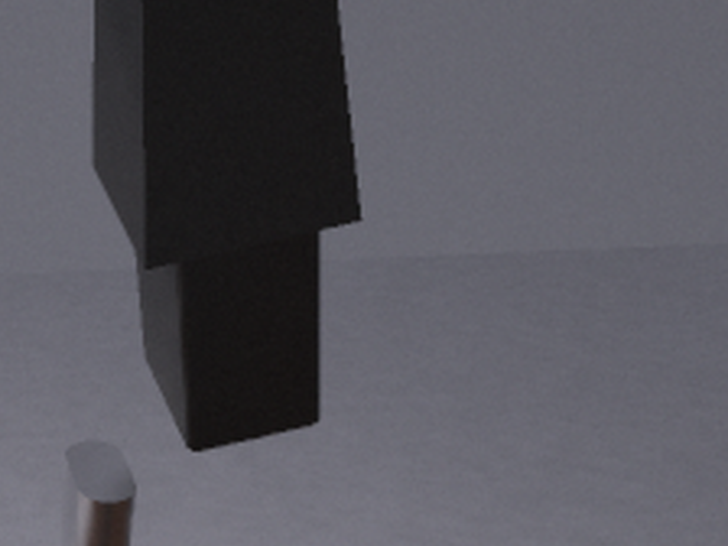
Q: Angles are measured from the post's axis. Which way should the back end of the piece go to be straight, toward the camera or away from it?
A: Away from the camera, by 6°.
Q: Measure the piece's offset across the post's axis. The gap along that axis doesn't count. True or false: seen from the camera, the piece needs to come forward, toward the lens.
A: True
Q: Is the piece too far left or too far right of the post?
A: right
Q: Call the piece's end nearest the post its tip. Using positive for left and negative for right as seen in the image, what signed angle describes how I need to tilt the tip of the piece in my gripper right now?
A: 9°
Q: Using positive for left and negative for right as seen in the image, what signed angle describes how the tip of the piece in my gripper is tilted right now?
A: -9°
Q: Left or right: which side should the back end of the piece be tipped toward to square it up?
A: Right
